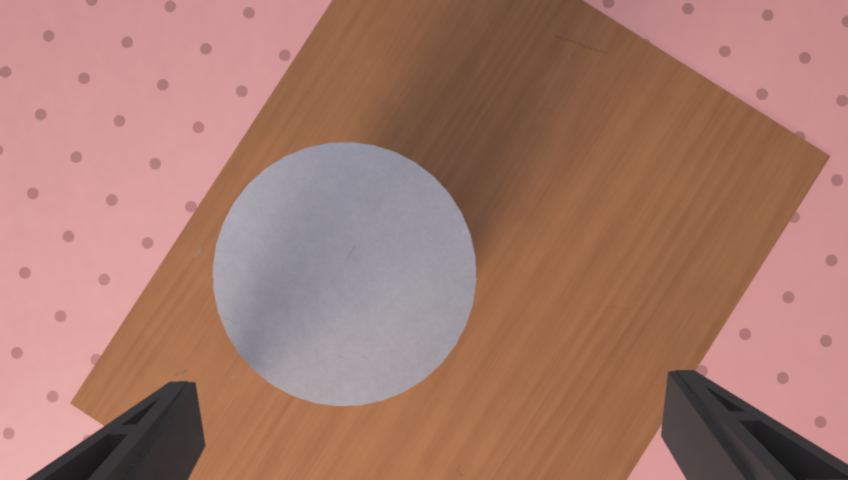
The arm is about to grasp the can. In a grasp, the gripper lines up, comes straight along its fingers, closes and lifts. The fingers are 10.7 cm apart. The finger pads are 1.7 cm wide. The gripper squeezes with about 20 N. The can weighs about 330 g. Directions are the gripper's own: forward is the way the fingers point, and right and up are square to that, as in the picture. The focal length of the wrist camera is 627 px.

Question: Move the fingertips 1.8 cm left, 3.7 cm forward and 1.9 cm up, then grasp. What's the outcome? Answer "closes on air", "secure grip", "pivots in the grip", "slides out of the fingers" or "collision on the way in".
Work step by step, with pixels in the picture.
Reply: Open fingertips: (172, 279) and (556, 270)
Their height above the table: 10.4 cm
Way in: clear.
The fingers overlap it by 2.2 cm from their tips.
Width at the pads: 6.5 cm
Once gripped, the pads press on it head-on.
Weight: about 330 g
Center of mass: (367, 268)
The pads can hold that.
Answer: secure grip
